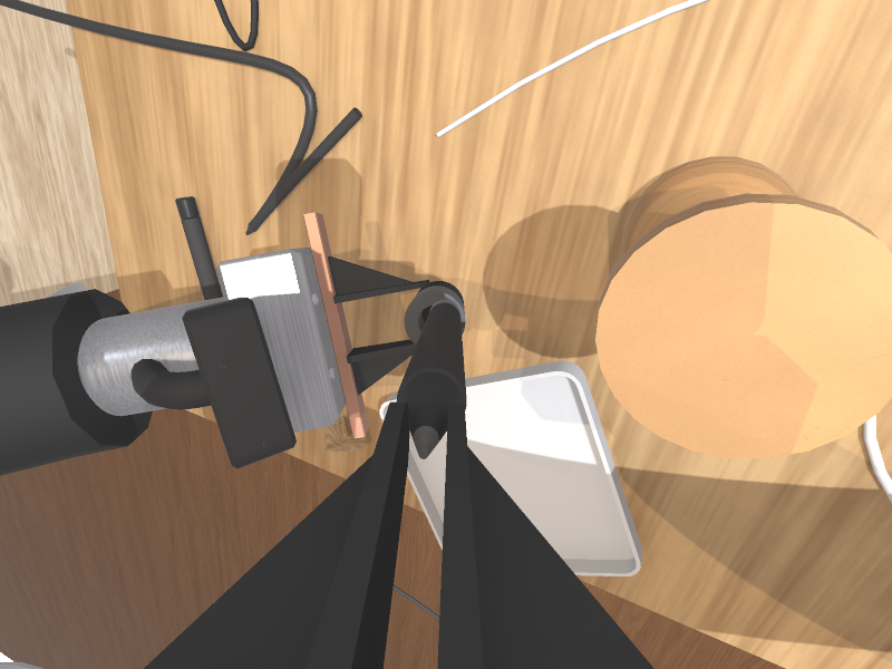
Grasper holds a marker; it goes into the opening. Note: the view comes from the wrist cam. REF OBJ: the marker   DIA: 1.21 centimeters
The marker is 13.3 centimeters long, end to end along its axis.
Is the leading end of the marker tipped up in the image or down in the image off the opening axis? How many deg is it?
1 degree down
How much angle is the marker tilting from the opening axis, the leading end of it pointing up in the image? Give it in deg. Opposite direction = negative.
-1
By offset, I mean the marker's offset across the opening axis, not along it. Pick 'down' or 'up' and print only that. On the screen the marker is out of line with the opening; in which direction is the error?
up
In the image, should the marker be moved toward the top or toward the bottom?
Bottom
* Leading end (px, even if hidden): (445, 314)
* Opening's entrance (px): (434, 321)
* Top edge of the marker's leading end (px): (445, 301)
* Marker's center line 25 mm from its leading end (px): (443, 324)
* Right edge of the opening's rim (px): (451, 321)
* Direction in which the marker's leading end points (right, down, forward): [0.02, -0.18, 0.98]
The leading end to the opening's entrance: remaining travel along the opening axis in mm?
Hard to tell when looking along the axis: about 2 to 24 mm. A side view would help.
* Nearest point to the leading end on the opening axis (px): (433, 326)
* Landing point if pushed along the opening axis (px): (445, 310)
